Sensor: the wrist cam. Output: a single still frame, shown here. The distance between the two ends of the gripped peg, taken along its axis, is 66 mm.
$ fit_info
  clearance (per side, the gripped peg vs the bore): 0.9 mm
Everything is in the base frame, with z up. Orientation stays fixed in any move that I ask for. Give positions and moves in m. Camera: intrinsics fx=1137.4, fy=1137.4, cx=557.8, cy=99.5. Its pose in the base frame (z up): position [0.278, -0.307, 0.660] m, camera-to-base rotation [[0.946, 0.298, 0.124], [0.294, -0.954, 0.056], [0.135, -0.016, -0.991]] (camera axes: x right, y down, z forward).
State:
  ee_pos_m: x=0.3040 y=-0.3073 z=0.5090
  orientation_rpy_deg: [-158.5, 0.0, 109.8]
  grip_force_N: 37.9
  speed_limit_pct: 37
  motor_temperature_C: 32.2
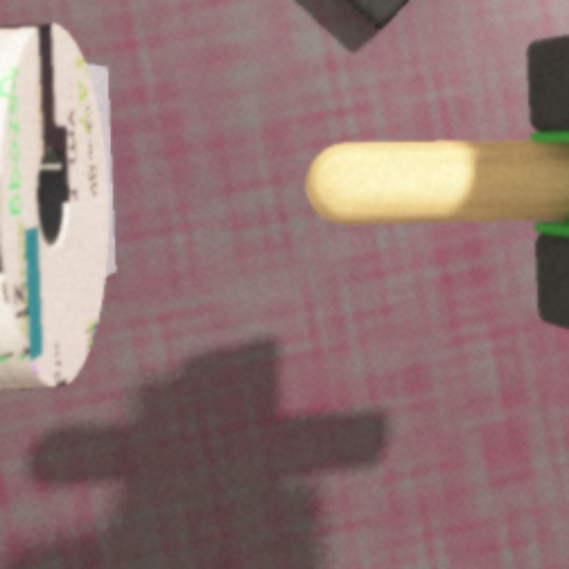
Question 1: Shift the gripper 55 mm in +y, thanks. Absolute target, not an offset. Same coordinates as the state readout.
x=0.3040 y=-0.2523 z=0.5090
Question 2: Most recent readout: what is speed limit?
37%
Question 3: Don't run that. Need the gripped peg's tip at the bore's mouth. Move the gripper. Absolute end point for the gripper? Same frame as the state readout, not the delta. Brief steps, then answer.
Now at x=0.3040 y=-0.3073 z=0.5090
Move by x=-0.0291 y=-0.0104 z=-0.0009
x: 0.3040 - 0.0291 = 0.2749
y: -0.3073 - 0.0104 = -0.3177
z: 0.5090 - 0.0009 = 0.5081
So: x=0.2749 y=-0.3177 z=0.5081
